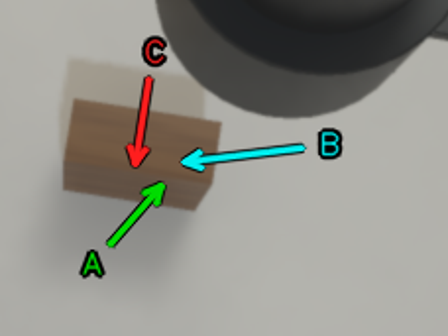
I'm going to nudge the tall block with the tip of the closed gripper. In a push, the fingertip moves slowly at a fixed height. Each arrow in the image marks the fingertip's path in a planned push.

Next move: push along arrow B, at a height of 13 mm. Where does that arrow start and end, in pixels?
From (302, 148) to (185, 162)

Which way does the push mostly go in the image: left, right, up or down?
left

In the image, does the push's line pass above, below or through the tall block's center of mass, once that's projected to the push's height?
Through it

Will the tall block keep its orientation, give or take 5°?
Yes
